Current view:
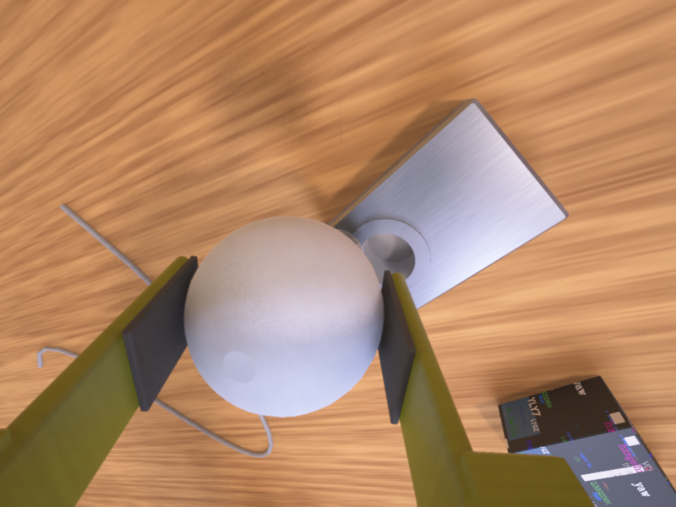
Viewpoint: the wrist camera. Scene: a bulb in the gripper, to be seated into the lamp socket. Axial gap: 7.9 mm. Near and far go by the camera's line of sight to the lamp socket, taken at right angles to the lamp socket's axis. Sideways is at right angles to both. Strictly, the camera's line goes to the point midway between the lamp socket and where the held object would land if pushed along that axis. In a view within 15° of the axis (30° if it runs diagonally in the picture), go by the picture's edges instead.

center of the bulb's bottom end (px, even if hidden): [337, 255]
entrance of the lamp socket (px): [386, 260]
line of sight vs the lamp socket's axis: 26°
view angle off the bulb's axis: 22°
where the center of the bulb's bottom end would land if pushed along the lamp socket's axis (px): [341, 248]
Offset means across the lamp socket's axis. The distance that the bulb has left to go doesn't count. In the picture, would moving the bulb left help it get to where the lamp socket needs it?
No
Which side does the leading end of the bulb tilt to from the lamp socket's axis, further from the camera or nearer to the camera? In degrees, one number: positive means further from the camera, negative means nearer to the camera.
+8
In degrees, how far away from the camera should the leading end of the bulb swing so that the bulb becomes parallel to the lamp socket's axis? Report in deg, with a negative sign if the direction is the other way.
-8
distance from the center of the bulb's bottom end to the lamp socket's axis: 22 mm
